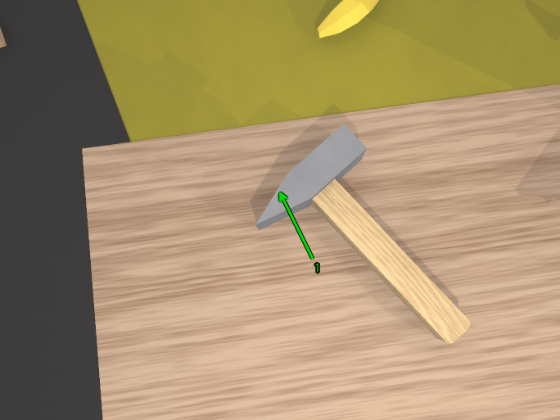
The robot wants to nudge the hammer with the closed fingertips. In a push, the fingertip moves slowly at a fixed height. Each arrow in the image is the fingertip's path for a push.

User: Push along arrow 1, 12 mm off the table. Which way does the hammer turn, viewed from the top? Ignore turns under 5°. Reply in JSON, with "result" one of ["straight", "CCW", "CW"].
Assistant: {"result": "CW"}
